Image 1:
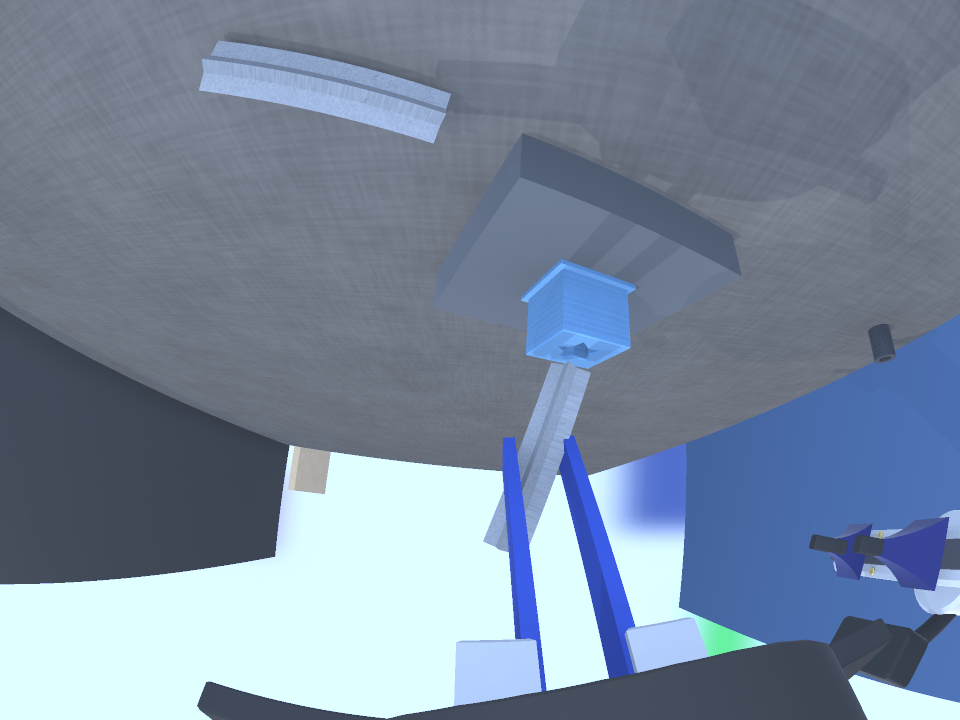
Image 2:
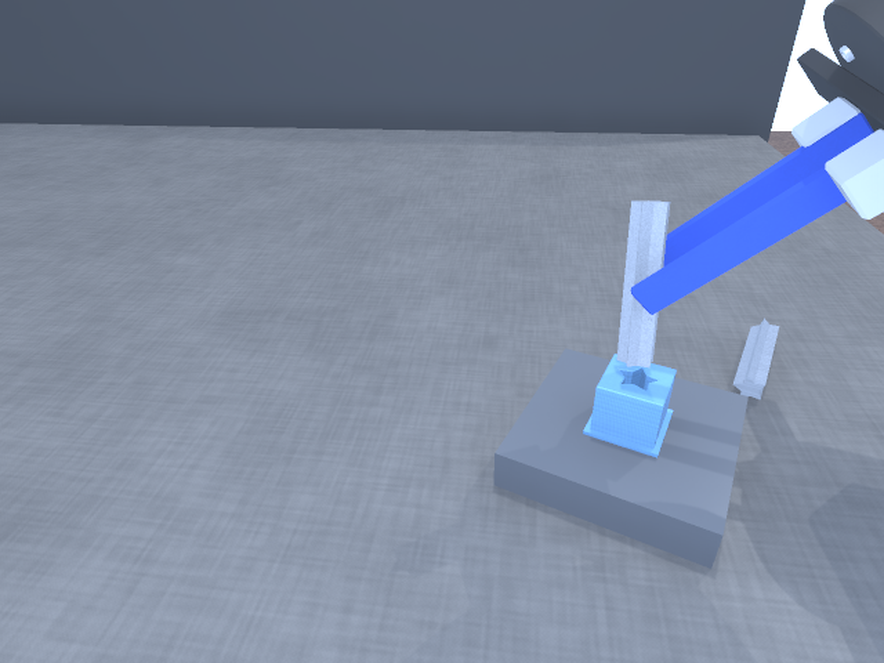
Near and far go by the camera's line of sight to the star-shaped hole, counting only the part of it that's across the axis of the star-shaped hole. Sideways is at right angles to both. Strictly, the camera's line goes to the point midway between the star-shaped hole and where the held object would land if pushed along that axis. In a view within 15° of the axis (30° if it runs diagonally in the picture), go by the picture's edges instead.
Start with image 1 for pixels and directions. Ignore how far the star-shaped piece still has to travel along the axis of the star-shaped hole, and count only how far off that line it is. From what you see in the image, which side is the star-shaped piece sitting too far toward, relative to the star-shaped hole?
The left
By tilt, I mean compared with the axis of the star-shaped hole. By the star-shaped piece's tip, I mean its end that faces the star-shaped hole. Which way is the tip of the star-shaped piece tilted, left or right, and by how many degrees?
Right, 16.4 degrees
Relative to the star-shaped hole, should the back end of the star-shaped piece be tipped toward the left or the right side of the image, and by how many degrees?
Toward the right side, 16.4 degrees
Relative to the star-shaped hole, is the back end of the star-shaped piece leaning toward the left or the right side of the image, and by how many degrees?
Toward the left side, 16.4 degrees
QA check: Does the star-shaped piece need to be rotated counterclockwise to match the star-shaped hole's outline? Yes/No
No
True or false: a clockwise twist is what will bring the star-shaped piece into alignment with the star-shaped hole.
True
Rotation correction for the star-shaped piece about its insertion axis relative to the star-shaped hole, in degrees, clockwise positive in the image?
+20.7
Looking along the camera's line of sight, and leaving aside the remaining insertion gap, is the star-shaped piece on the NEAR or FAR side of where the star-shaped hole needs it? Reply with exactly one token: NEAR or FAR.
FAR
